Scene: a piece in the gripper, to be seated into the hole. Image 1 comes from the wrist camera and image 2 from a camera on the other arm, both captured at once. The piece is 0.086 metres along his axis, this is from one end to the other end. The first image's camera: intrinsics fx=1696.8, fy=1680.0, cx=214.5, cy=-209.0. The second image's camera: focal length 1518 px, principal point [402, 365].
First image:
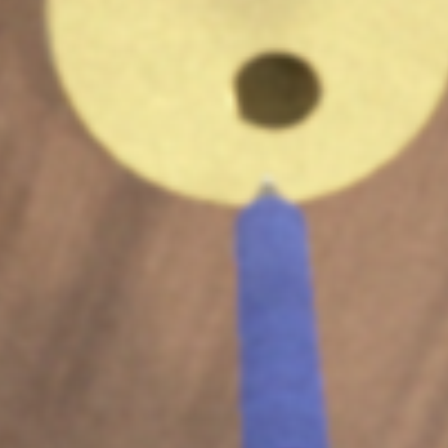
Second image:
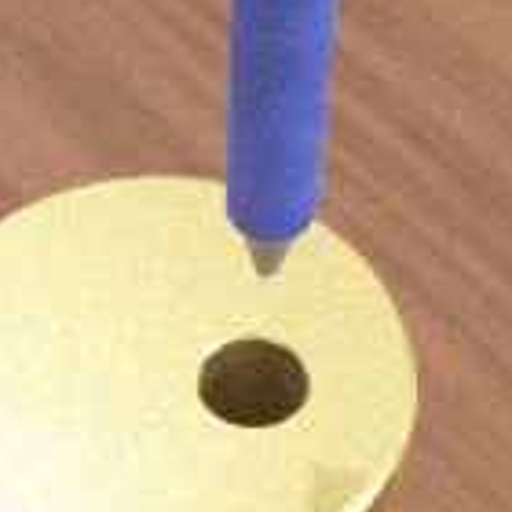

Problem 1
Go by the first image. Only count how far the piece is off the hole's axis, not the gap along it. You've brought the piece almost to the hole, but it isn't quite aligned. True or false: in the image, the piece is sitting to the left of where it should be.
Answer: True
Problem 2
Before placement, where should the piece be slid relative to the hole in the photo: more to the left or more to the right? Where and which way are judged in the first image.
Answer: It should be slid more to the right.
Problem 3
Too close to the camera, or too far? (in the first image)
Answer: Too far.
